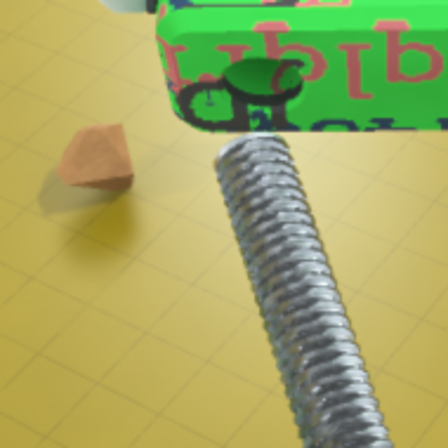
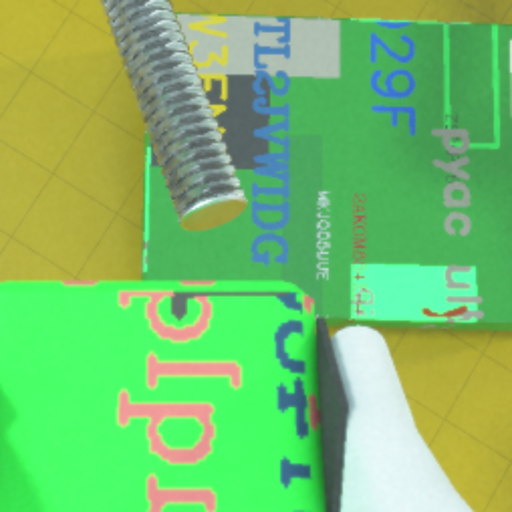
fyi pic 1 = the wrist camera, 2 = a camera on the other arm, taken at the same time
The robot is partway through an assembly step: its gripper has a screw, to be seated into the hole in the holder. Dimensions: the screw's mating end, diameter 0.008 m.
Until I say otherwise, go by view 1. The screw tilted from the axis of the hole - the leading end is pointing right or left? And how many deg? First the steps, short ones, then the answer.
Leading end at [250, 155]
30 mm back along its center line: [338, 416]
If it were straight, that would be at [236, 431]
The difference has a component of 100.7 px right
At about 11.16 px/mm, that's 100.7 / 11.16 = 9.0 mm
Its back end leans asin(9.0 / 30) = 17° that way, so its leading end points left
=> left, 17°
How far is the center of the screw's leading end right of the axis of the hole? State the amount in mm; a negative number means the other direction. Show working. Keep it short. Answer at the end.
Leading end at [250, 155], hole at [262, 86]
Gap along the axis ≈ 10.0 mm
Pushed straight in, it lands at [254, 74]
Its miss has a component of 8.8 px left
Scale that way ≈ 9.75 px/mm
Offset = 8.8 / 9.75 = 0.9 mm
=> -0.9
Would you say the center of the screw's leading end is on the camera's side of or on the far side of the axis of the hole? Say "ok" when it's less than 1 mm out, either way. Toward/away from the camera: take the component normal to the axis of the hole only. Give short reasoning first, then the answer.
View 1: leading end at [250, 155], hole at [262, 86]
View 2: leading end at [214, 215], hole at [209, 308]
Let g be the gap along the axis, d the offset away from view 1's camera, and s the offset to the right in view 1
s ≈ -0.9 mm
In view 1 it looks 6.8 mm out along the axis: 0.79 g + 0.61 d = 6.8
In view 2 it looks 10.1 mm out along the axis: 0.95 g - 0.31 d - 0.02 s = 10.1
Solving: g = 10.0 mm, d = -1.8 mm
=> camera's side
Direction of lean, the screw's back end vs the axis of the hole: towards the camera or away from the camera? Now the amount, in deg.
towards, 2°
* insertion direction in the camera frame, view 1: [0.01, -0.88, 0.47]
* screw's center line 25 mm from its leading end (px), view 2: [144, 25]
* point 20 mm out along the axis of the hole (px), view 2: [205, 140]
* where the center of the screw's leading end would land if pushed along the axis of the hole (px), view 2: [216, 302]
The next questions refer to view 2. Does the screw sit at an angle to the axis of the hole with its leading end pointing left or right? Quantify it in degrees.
right, 18°
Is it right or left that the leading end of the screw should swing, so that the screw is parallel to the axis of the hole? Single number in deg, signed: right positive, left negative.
-18
